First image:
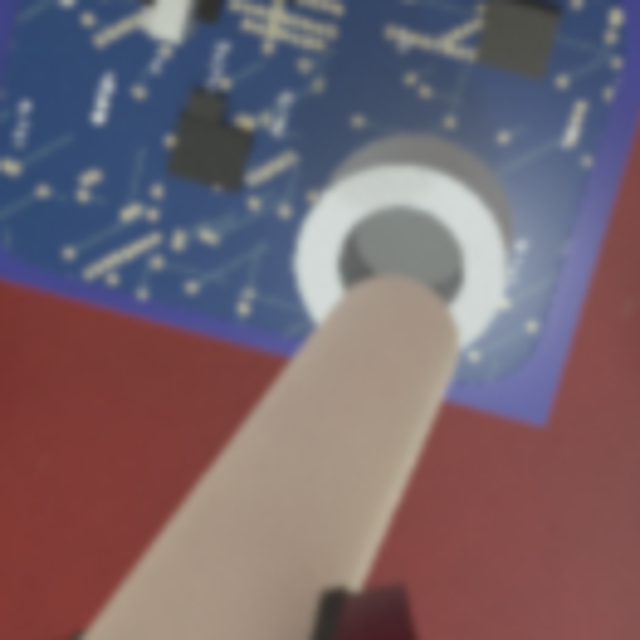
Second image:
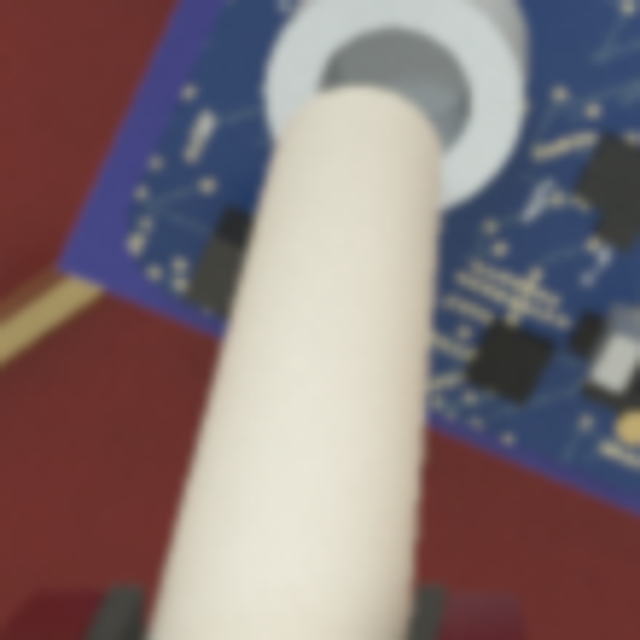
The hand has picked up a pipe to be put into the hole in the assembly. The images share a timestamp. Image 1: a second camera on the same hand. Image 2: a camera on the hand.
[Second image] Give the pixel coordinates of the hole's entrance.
(394, 99)

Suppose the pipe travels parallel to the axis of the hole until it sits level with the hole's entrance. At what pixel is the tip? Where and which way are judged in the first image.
(412, 279)

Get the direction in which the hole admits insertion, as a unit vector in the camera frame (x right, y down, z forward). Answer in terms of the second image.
[-0.05, -0.31, 0.95]

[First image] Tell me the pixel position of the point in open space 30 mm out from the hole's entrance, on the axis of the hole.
(369, 356)

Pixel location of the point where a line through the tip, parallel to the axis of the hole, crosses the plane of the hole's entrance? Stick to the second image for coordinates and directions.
(384, 82)

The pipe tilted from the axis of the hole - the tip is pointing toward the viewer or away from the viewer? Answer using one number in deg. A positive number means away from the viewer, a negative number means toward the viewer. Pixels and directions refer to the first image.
2

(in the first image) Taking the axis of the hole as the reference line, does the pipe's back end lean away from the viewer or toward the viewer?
Toward

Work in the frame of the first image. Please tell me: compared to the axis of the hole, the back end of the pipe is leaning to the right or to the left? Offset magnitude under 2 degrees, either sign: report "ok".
Left

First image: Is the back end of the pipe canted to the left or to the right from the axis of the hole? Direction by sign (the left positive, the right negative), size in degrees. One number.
4

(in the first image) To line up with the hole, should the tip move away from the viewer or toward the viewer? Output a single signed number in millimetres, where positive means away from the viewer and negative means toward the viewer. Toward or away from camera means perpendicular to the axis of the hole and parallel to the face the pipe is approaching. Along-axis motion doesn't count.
-1.2

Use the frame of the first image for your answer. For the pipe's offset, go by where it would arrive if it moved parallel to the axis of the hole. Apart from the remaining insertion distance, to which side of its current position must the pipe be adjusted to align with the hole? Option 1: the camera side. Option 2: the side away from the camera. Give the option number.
1

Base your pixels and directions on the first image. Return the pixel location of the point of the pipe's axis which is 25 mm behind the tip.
(346, 420)

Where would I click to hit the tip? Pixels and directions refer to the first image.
(391, 341)

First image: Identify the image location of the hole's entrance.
(401, 266)

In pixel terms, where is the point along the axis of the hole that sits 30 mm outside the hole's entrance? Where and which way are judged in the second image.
(359, 219)

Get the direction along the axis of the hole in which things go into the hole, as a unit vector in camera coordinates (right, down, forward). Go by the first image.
[0.01, -0.23, 0.97]

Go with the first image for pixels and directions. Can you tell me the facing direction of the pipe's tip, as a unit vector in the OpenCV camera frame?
[0.07, -0.17, 0.98]

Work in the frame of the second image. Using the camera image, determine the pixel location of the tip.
(359, 162)

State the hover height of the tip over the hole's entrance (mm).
21.3
